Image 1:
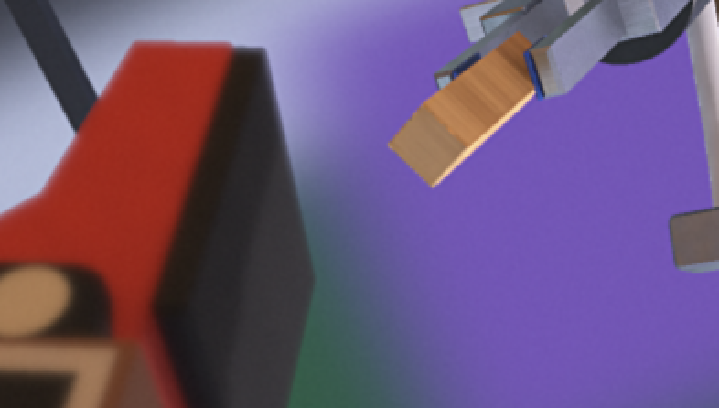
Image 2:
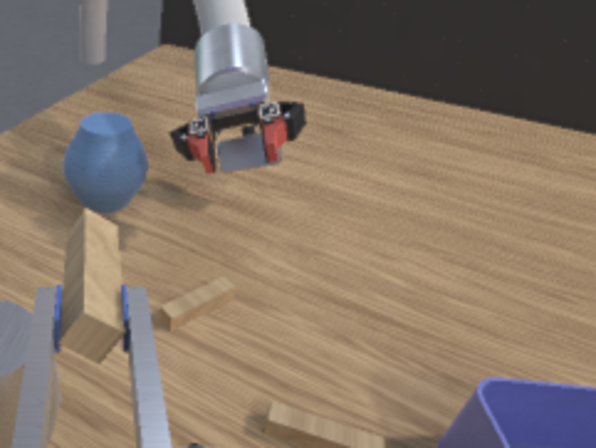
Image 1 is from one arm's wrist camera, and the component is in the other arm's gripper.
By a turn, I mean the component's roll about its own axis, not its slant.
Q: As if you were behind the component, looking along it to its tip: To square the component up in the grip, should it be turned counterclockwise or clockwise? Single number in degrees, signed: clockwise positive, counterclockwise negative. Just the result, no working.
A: -31.9

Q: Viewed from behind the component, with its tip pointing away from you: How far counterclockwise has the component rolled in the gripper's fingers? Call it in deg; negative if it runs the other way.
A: -31.9

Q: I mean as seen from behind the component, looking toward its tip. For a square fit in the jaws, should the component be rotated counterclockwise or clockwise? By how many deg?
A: counterclockwise, 31.9 degrees

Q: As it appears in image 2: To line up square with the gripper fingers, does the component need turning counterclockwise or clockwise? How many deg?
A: counterclockwise, 31.9 degrees
